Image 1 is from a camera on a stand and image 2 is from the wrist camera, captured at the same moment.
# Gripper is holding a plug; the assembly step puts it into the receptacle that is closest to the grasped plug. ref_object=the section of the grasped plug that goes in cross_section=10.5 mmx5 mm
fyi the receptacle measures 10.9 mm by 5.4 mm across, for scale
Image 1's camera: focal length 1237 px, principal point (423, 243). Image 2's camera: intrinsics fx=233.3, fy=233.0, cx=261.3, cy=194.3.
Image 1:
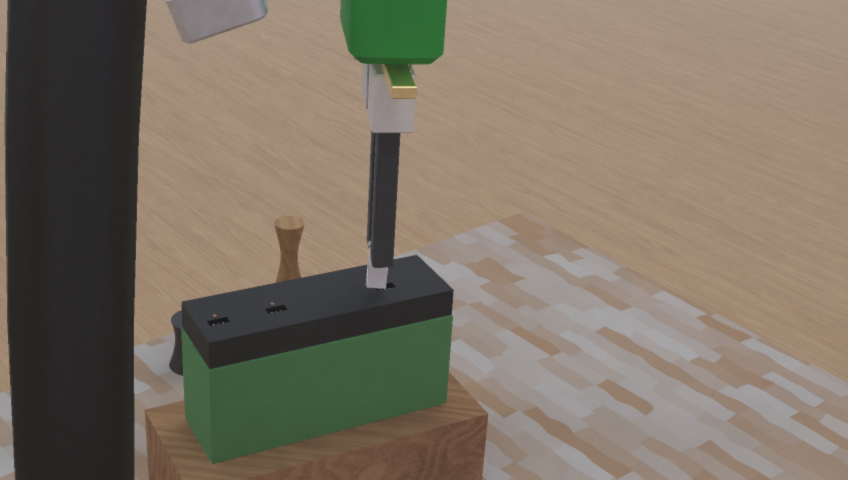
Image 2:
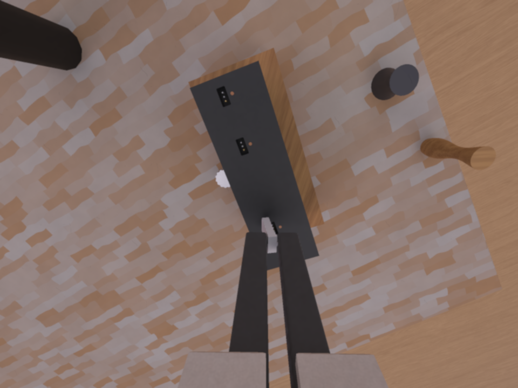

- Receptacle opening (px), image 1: (384, 286)
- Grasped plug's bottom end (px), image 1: (375, 286)
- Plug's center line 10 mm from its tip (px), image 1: (377, 269)
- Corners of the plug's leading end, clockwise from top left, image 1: (365, 284), (384, 285), (385, 288), (366, 287)
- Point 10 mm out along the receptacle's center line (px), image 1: (385, 270)
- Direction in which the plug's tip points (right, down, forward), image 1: [-0.11, 0.95, 0.28]
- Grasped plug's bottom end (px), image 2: (265, 223)
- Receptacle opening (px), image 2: (273, 228)
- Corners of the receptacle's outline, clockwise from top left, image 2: (267, 223), (274, 221), (278, 234), (271, 236)
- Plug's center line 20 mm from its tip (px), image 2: (270, 240)
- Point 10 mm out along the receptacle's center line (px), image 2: (273, 235)
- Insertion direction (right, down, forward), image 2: [0.01, -0.34, 0.94]
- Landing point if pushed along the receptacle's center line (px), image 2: (265, 221)
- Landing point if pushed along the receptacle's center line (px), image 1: (375, 292)
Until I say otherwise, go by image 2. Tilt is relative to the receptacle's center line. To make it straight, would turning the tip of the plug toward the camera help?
No
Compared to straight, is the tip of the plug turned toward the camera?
Yes
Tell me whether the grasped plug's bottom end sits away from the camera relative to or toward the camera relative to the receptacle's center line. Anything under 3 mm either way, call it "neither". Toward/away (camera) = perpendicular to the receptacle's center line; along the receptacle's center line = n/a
Toward
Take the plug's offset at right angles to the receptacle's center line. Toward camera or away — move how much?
6 mm away from the camera.
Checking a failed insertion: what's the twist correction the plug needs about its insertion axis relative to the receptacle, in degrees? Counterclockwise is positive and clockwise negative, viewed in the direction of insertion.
20°
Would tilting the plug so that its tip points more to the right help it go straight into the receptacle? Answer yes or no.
yes
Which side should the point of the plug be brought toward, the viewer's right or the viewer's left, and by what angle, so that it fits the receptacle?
The viewer's right, 10°
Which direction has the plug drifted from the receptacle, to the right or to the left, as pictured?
It has drifted to the left.
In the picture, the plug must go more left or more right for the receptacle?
More right
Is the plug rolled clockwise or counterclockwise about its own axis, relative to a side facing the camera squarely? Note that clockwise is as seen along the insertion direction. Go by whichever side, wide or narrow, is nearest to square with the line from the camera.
Clockwise
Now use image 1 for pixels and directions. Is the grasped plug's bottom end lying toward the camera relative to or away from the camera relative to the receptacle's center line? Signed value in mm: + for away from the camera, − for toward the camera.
-6
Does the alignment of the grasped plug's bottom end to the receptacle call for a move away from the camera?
Yes
